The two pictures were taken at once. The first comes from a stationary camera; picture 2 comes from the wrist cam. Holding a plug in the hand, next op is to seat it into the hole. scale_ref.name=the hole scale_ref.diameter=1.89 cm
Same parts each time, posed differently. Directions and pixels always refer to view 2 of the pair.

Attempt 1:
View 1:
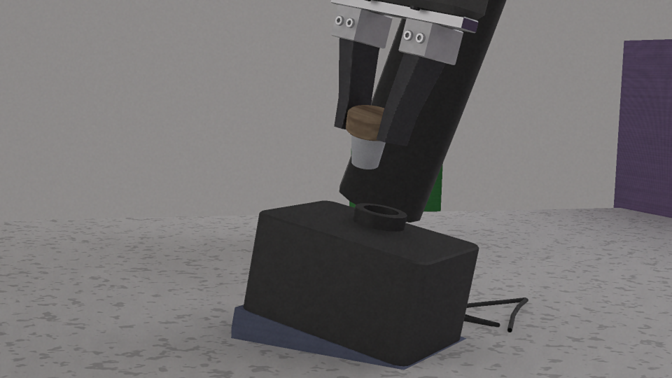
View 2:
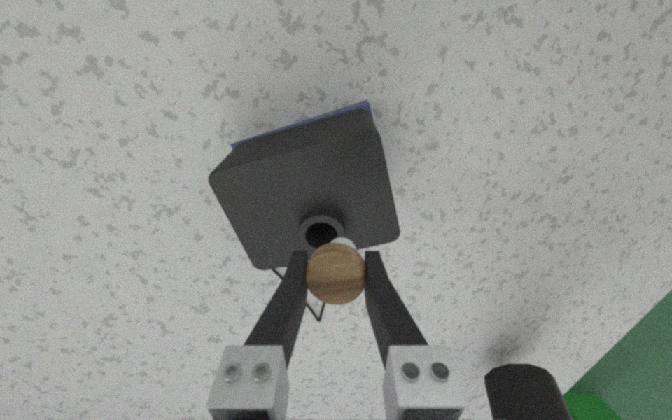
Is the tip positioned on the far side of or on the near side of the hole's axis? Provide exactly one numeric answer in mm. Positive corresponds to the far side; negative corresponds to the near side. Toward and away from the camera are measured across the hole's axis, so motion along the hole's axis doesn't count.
-6.9
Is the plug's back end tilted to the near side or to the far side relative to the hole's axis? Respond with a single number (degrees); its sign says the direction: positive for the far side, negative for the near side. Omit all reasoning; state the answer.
-12
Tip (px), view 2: [342, 250]
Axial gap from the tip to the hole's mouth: 22.0 mm

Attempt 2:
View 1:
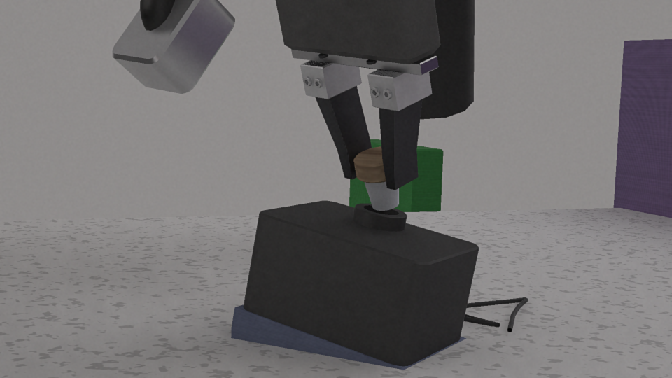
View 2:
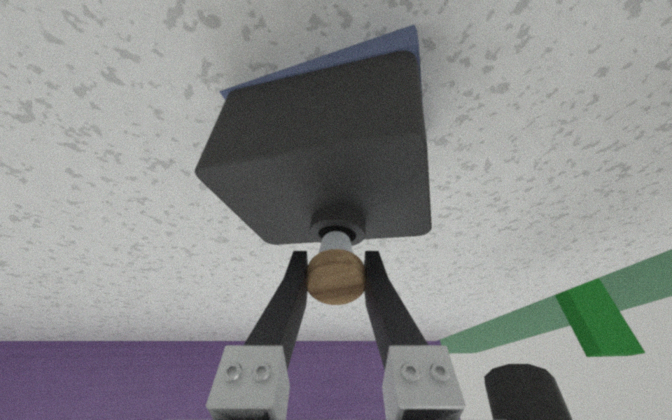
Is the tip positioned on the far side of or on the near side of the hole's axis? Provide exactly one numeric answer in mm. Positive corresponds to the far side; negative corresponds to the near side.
2.3
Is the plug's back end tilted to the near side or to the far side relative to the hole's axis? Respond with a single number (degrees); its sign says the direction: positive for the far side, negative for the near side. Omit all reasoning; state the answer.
-23
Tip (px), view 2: [335, 242]
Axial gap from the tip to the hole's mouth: 2.9 mm
